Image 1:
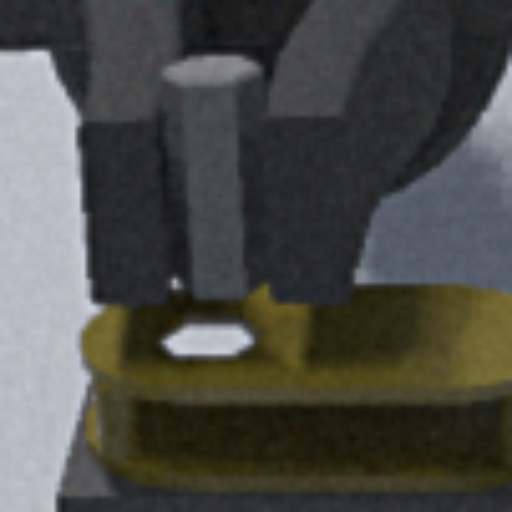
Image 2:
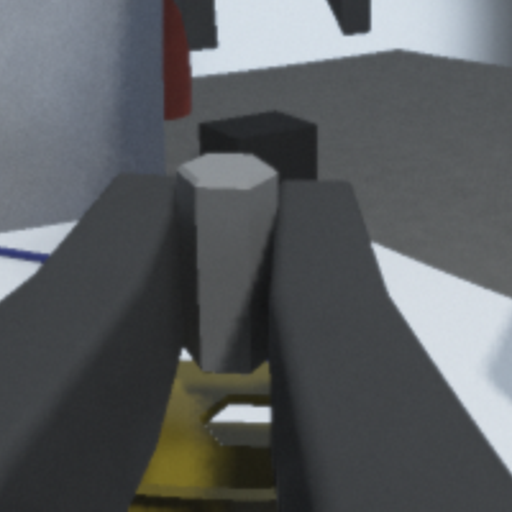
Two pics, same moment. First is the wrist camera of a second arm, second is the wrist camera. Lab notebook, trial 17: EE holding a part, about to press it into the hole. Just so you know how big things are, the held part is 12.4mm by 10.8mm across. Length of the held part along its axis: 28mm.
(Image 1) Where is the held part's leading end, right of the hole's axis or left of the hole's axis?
right

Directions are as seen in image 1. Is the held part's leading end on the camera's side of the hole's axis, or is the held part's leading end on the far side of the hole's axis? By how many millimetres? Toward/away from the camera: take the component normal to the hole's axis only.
camera's side, 4.0 mm

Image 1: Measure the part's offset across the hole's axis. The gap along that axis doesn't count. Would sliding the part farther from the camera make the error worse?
No

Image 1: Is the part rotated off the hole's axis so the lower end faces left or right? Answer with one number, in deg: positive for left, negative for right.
-0.5

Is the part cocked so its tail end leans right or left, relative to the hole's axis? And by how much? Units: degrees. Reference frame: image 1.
left, 0.5°

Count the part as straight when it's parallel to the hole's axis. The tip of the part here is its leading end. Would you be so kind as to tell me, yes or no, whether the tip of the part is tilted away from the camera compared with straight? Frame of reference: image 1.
No

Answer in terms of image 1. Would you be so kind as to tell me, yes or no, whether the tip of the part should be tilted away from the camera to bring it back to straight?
Yes
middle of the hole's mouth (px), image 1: [208, 333]
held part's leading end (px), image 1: [224, 284]
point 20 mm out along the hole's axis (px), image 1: [200, 185]
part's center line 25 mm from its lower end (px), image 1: [213, 88]
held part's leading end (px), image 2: [230, 353]
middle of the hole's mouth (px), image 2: [250, 419]
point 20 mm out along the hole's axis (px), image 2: [247, 293]
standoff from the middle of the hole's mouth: 8.4 mm
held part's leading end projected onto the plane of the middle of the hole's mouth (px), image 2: [232, 403]
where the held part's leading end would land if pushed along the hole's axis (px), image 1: [227, 346]

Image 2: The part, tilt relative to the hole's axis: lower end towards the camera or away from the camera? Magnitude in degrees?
away, 2.6°

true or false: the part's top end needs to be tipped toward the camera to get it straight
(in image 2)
false

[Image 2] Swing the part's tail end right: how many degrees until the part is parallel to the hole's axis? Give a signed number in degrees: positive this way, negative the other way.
-0.5
